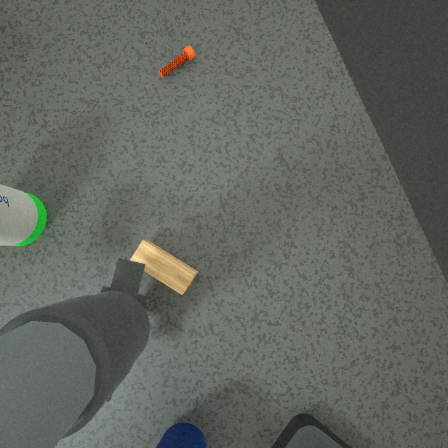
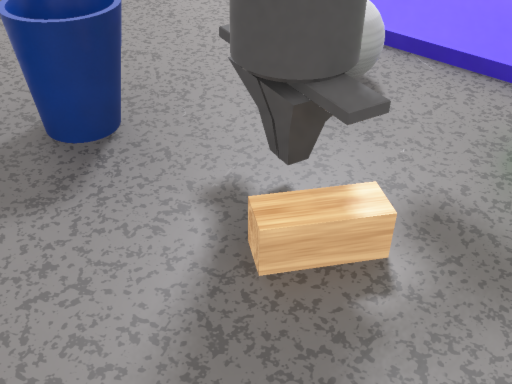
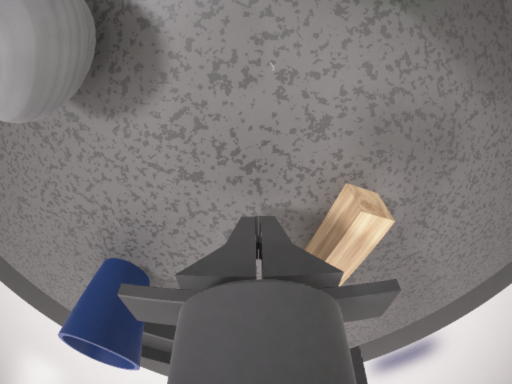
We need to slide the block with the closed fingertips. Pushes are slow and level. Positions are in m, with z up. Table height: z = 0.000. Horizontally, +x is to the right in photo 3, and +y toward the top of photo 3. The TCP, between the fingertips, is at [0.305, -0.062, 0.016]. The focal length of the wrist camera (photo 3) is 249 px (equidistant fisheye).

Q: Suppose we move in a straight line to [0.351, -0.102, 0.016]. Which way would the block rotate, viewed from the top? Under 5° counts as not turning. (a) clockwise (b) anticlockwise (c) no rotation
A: b

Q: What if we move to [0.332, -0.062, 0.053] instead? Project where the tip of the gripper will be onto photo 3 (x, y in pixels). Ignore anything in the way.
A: [323, 283]

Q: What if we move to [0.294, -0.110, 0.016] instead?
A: [240, 280]

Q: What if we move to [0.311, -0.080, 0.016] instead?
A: [267, 248]
